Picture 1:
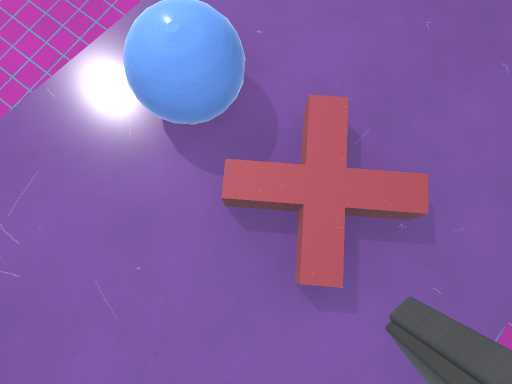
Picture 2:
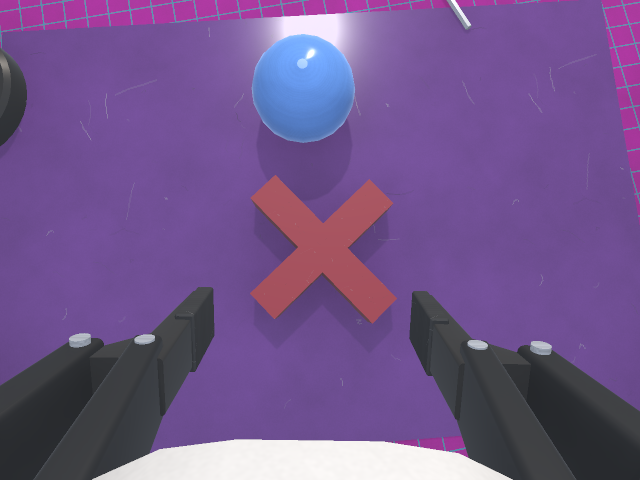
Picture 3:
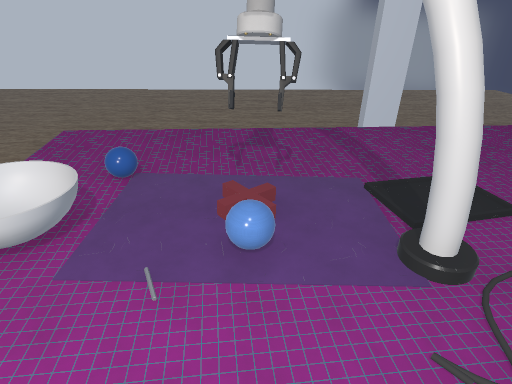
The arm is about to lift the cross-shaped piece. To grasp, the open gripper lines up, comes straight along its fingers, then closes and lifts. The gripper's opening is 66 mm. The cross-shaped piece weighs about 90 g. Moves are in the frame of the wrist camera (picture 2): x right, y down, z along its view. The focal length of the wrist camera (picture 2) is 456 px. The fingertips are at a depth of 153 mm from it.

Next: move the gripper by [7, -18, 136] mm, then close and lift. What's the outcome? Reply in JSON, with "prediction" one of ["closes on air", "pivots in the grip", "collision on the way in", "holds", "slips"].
{"prediction": "holds"}

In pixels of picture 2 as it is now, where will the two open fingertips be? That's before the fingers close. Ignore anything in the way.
[275, 249] and [379, 252]

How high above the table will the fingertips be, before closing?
15 mm

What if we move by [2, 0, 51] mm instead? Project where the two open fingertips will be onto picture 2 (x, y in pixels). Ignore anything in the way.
[245, 293] and [393, 296]

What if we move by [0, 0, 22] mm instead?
[227, 302] and [399, 305]

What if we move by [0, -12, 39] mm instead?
[235, 268] and [392, 271]

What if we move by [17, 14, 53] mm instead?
[279, 325] and [425, 327]

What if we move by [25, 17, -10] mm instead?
[285, 371] and [494, 375]

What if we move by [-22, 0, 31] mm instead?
[178, 299] and [341, 302]

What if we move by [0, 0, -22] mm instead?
[196, 324] and [425, 328]

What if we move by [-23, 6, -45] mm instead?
[74, 367] and [352, 371]
